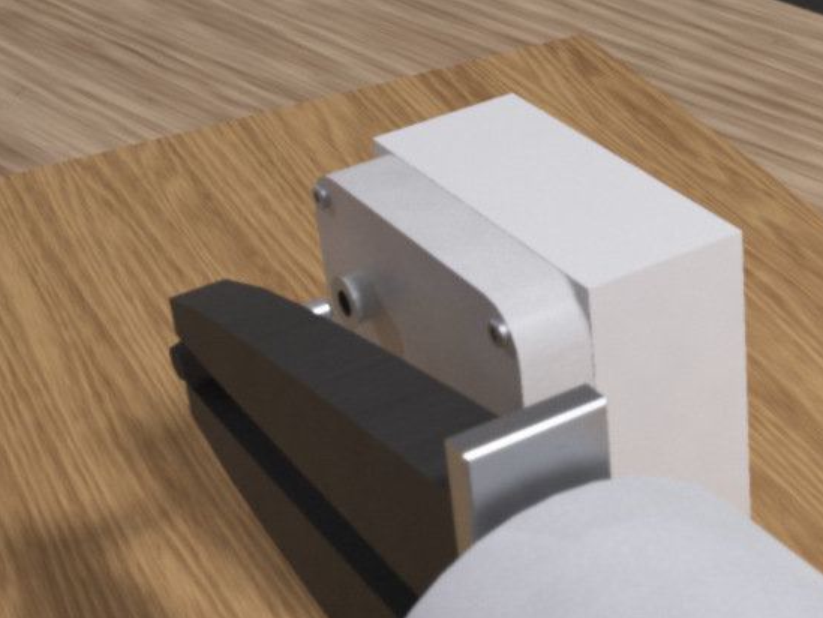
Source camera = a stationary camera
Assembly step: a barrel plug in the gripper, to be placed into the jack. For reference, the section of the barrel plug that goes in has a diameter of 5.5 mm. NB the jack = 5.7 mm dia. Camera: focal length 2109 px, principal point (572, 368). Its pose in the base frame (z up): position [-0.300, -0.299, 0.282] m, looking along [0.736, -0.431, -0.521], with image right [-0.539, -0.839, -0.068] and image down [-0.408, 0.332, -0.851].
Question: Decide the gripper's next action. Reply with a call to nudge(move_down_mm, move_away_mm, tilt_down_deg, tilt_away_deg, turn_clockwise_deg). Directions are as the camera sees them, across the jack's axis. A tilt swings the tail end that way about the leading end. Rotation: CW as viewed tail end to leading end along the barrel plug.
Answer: nudge(0.0, 0.0, 0, 0, 0)
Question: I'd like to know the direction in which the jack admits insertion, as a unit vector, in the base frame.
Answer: [0.00, -1.00, 0.00]
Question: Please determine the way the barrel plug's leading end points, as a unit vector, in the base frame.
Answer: [0.00, -1.00, 0.00]
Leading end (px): (328, 309)
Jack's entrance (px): (344, 303)
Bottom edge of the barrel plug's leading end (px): (331, 318)
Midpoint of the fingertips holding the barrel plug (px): (204, 343)
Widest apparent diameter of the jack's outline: 29 px
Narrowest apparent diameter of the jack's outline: 10 px
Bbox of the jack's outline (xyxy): [337, 289, 351, 317]
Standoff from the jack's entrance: 4 mm
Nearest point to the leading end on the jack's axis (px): (328, 309)
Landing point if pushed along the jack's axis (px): (344, 303)
